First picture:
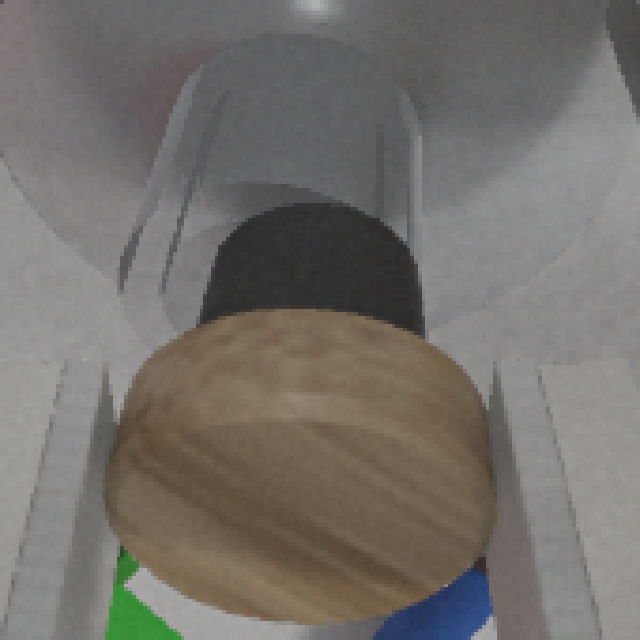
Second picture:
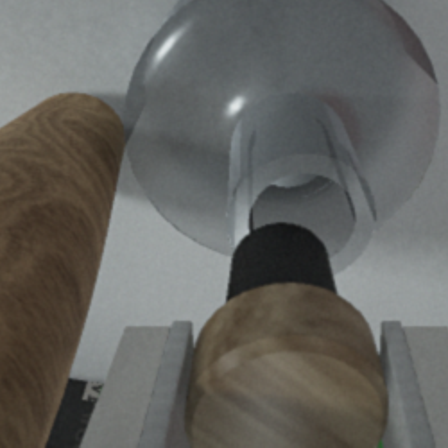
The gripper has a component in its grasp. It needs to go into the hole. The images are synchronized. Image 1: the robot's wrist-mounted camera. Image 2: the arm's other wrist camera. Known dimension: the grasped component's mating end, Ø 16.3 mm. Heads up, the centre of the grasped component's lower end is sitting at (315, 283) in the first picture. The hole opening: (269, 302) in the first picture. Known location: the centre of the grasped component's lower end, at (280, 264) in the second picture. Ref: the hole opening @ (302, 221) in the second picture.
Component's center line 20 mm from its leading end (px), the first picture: (300, 488)
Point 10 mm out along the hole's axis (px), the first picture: (254, 391)
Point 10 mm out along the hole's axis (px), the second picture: (310, 268)
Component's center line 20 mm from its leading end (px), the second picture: (286, 393)
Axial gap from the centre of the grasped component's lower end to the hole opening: 3.2 mm
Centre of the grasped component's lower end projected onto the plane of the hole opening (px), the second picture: (278, 250)
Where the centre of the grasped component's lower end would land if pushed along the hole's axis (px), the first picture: (318, 257)
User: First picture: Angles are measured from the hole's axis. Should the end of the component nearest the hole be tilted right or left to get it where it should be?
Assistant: right
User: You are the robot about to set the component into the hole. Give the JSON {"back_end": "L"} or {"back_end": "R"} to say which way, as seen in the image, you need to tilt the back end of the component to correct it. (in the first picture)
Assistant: {"back_end": "L"}
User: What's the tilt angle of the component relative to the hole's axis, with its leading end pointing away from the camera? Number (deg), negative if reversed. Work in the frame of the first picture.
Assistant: +0.8
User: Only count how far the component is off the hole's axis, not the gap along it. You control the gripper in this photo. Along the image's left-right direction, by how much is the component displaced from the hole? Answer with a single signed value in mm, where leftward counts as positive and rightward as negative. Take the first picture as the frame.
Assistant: -3.3 mm
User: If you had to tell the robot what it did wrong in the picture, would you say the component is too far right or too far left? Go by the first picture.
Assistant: I'd say it's too far right.
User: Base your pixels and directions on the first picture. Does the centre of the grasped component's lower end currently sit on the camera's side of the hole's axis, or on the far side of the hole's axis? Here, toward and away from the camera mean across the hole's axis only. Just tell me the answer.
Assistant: Camera's side
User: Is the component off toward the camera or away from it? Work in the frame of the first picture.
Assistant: toward
